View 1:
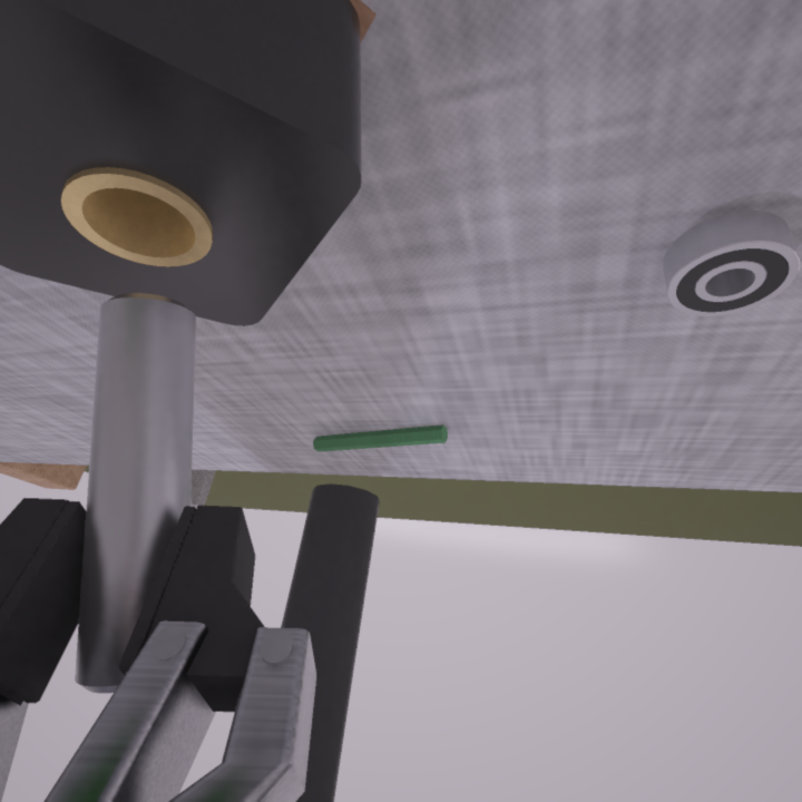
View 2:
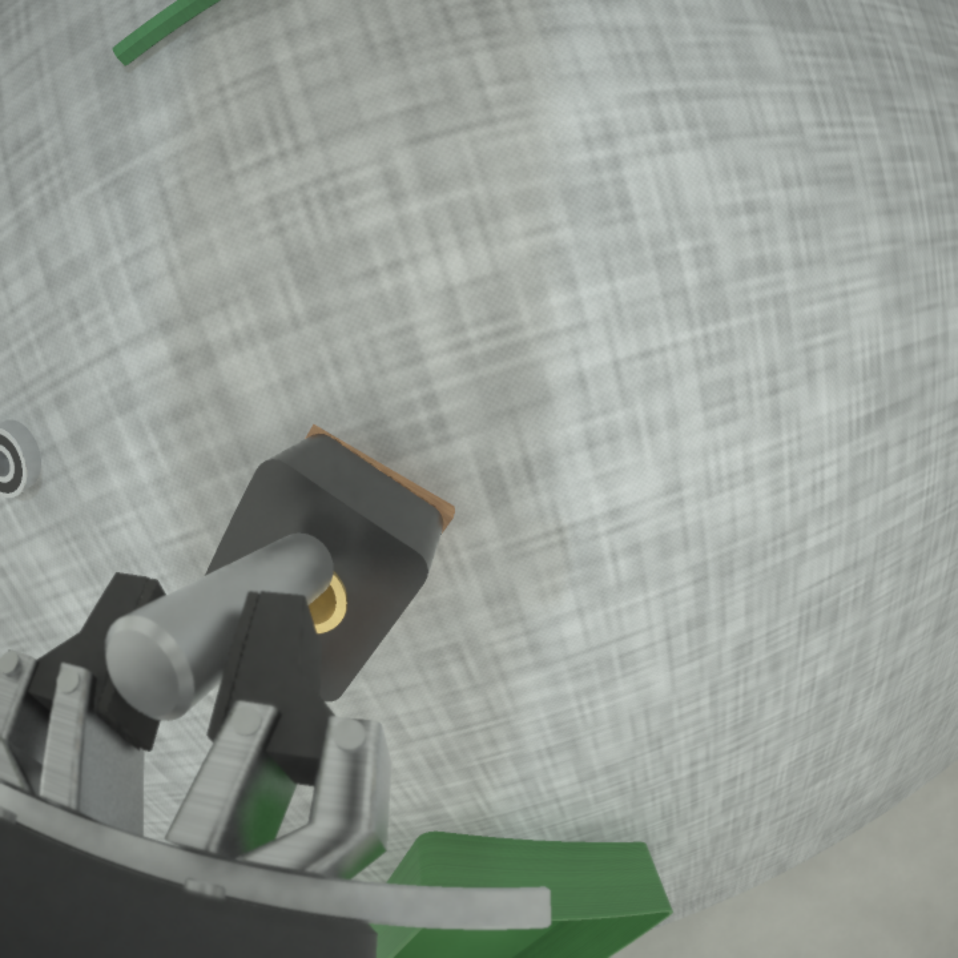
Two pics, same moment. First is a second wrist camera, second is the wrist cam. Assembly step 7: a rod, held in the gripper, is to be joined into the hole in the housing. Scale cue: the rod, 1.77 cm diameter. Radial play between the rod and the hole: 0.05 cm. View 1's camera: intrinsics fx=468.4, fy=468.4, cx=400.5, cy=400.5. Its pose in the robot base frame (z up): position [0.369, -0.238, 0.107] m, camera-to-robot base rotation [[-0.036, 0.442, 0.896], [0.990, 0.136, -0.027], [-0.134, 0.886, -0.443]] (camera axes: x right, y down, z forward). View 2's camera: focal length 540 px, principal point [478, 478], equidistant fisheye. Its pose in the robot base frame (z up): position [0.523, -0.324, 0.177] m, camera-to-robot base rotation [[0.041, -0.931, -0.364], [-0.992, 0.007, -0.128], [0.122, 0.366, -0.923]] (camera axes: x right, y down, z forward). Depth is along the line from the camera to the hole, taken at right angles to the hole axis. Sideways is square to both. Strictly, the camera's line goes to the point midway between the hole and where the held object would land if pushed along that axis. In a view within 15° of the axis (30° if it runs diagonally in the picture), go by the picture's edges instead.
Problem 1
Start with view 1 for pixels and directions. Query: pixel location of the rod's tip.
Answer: [150, 306]
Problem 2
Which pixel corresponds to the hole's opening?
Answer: [141, 226]
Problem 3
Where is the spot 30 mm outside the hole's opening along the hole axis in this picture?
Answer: [113, 374]
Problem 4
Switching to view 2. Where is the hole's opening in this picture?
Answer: [306, 597]
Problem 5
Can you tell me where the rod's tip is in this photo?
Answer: [304, 564]
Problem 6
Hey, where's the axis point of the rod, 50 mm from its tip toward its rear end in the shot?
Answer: [208, 628]
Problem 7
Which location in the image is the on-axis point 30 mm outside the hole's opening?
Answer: [266, 652]
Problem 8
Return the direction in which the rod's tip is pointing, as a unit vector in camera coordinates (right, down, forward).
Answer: [0.06, -0.09, 0.99]
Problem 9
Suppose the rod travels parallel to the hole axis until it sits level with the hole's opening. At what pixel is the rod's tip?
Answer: [314, 552]
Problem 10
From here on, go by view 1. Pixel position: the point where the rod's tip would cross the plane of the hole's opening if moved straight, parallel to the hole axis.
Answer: [156, 273]
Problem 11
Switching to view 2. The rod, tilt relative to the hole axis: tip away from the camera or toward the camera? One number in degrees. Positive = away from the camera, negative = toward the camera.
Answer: 7
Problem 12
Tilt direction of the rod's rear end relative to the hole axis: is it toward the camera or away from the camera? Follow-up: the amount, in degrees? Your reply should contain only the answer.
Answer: Toward, 7°
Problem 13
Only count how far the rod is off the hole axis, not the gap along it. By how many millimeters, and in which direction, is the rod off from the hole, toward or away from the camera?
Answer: 14 mm toward the camera
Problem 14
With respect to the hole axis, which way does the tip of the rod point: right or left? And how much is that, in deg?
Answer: Right, 7°
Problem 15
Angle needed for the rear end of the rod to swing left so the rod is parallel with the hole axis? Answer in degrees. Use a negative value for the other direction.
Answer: -7
